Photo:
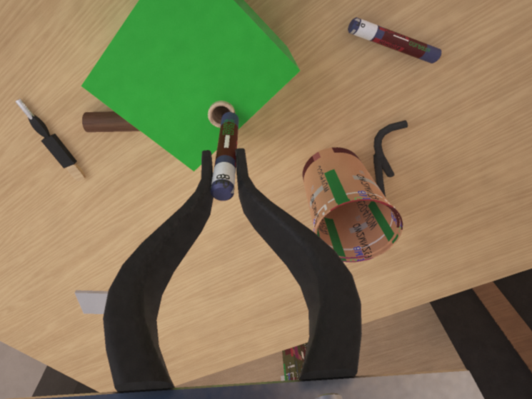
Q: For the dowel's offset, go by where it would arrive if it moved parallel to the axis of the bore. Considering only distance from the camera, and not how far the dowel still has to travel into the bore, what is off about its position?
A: It is too far from the camera
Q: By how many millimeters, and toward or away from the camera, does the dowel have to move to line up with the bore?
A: 0.9 mm toward the camera.
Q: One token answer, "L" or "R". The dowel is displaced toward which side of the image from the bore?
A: R
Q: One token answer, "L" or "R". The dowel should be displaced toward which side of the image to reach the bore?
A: L
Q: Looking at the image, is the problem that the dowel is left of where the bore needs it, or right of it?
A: It's right of it.
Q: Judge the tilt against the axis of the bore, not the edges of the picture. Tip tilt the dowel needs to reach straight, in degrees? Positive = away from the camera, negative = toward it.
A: +5.0°
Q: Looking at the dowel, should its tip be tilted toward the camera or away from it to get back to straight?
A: away
